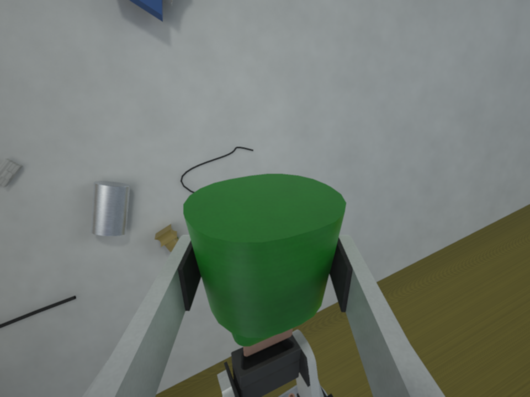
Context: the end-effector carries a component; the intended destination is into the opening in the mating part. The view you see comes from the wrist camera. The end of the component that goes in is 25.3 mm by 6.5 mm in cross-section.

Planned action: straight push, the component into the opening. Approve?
Yes. It's lined up and straight, so slide it straight in.
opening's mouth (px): [266, 350]
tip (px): [266, 340]
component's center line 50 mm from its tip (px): [265, 256]
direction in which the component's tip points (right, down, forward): [0.01, 0.91, 0.41]
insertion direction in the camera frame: [0.01, 0.91, 0.41]
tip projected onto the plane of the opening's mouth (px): [266, 349]
